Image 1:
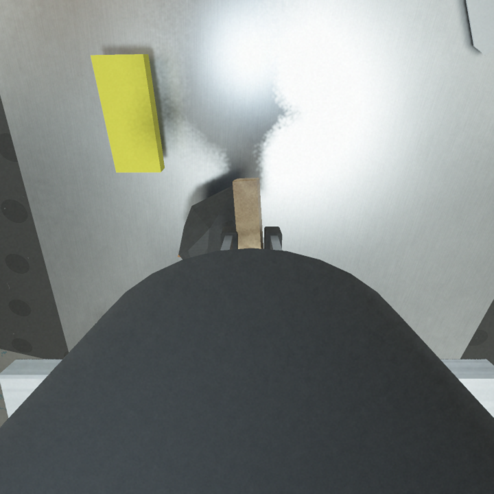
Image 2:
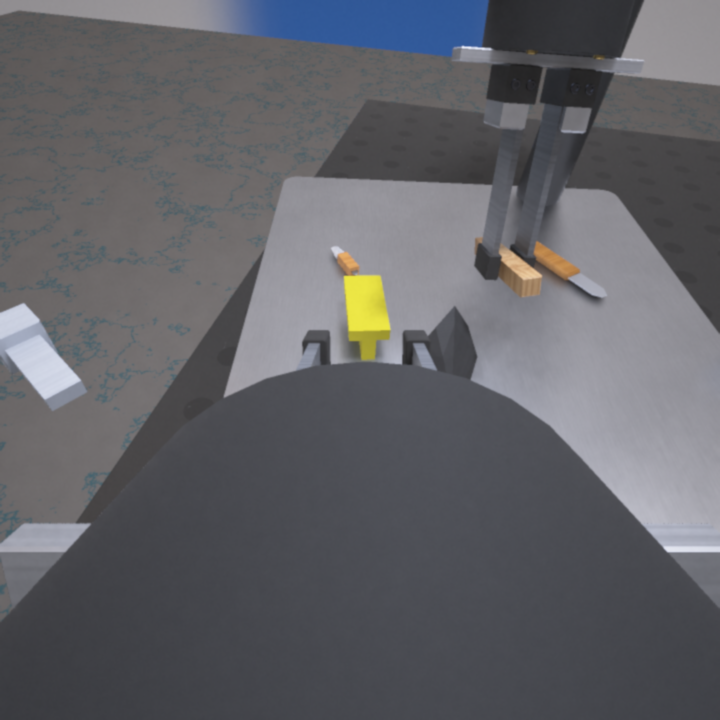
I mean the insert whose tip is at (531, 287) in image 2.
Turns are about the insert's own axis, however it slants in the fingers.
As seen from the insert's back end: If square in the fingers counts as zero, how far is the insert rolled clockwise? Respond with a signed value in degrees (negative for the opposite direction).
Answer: 7.7
